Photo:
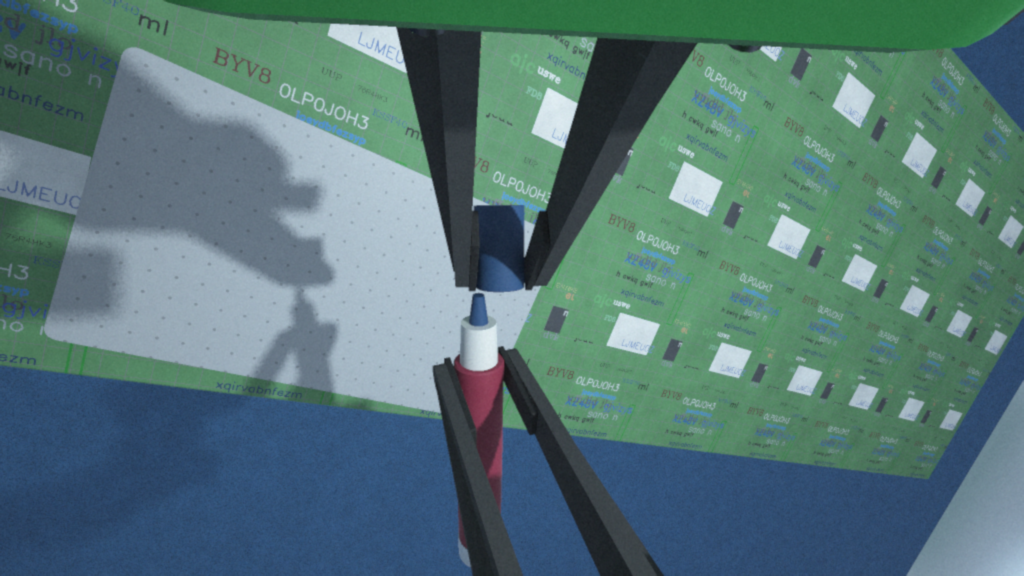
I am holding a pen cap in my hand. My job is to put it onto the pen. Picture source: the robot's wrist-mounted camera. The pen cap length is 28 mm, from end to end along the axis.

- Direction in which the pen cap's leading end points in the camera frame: [0.01, 0.98, 0.20]
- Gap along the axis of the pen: 3 mm
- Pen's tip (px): (478, 295)
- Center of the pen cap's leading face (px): (500, 287)

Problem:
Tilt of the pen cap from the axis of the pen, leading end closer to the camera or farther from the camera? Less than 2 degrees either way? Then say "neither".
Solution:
Closer
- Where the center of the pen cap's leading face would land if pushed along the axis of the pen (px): (500, 294)
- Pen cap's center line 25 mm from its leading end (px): (499, 215)
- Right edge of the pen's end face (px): (484, 295)
